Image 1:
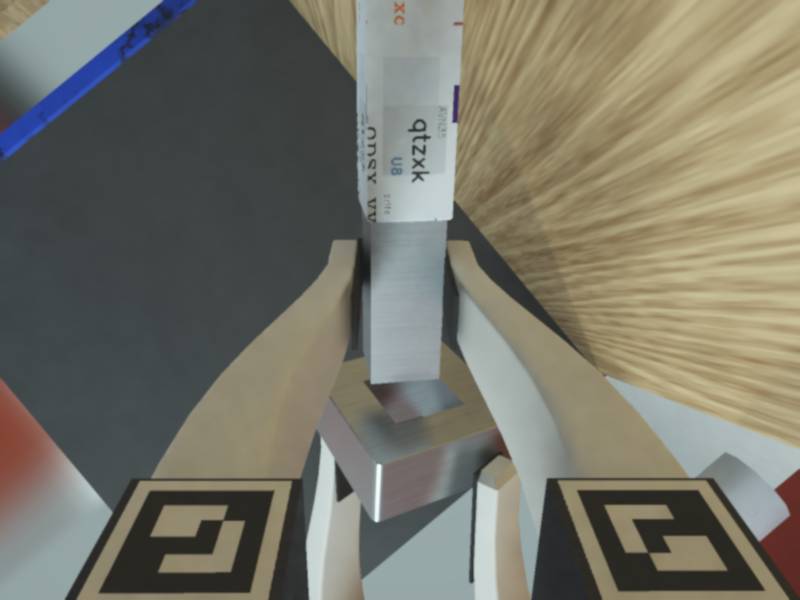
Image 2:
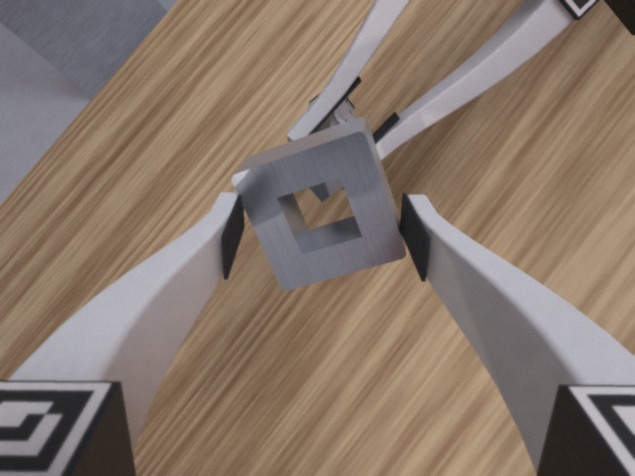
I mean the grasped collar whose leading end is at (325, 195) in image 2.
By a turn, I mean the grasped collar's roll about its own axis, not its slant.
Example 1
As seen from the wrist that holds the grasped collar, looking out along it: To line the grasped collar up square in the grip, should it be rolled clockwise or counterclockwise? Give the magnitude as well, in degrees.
Clockwise, 21.9°
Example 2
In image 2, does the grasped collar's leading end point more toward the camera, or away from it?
Away
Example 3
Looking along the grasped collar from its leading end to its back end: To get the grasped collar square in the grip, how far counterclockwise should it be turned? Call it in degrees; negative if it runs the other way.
21.9
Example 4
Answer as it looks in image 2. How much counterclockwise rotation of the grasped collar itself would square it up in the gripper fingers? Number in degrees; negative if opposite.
-21.9
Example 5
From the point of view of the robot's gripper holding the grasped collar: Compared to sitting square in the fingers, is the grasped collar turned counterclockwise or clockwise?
Counterclockwise
